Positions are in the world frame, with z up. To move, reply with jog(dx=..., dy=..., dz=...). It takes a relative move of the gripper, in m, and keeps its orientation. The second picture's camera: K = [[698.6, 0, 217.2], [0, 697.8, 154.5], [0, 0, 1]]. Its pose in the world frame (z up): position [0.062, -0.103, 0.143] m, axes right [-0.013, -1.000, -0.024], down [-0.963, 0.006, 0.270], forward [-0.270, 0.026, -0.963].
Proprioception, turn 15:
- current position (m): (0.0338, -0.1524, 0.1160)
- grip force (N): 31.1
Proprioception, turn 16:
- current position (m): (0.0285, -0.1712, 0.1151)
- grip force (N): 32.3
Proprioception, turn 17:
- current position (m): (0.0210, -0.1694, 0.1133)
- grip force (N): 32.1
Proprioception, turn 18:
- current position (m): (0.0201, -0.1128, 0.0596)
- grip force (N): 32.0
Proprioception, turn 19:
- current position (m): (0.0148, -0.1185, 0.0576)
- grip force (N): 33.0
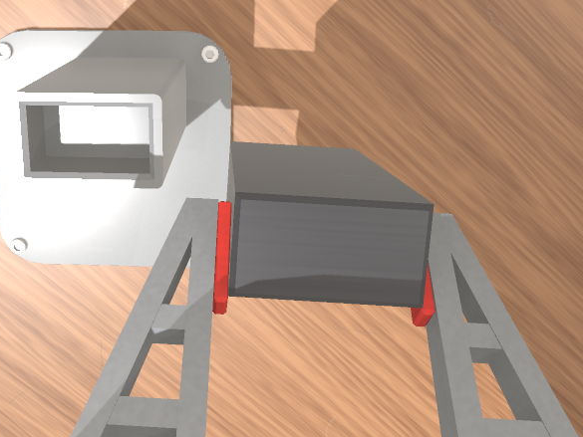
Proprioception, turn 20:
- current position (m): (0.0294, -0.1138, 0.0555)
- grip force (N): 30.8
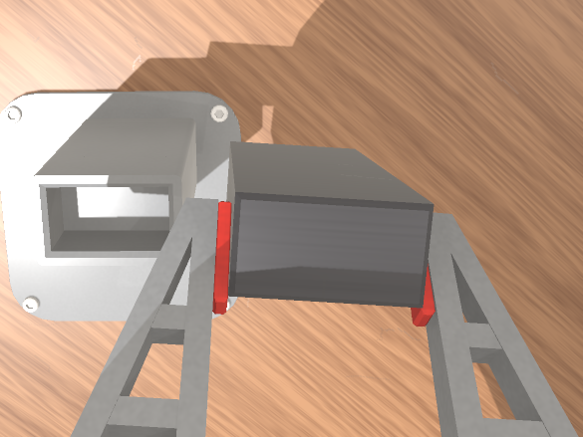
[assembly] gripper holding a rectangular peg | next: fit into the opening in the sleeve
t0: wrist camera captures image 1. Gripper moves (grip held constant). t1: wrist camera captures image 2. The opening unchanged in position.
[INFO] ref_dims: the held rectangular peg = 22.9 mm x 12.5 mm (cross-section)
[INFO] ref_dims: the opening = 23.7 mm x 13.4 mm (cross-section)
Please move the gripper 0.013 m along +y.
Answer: jog(dx=0.0000, dy=0.0130, dz=0.0000)

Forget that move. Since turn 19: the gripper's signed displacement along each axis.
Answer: (0.0146, 0.0047, -0.0021)

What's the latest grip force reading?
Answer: 30.8 N
